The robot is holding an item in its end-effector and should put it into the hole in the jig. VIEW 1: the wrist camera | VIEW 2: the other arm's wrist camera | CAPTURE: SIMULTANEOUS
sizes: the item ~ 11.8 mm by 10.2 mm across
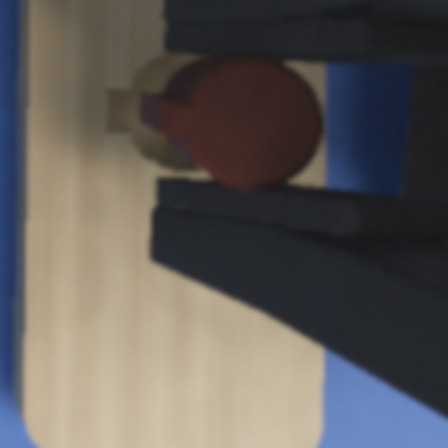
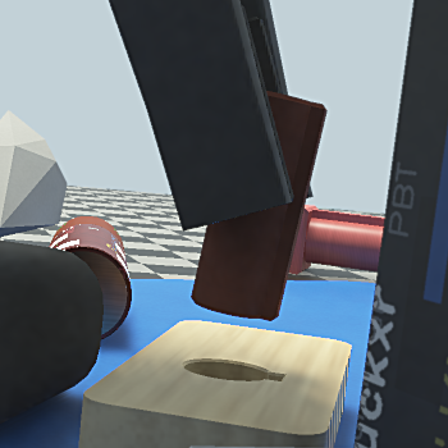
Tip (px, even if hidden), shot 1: (214,111)
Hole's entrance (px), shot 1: (186,110)
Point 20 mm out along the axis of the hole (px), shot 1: (234,112)
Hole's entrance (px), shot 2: (227,369)
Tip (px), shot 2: (227,309)
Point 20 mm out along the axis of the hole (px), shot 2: (244,221)
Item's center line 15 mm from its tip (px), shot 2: (252,199)
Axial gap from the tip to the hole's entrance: 8 mm
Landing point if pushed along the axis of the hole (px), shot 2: (220,368)
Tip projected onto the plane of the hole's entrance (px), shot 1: (196,110)
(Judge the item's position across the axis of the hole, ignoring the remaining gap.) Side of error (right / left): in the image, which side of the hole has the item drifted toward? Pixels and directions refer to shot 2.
Left
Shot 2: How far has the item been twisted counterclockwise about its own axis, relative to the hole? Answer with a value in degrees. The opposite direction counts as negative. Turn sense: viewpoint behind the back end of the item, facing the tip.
-2.6
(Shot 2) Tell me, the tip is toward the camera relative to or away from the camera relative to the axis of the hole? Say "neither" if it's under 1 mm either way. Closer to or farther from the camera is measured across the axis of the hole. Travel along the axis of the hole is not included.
neither
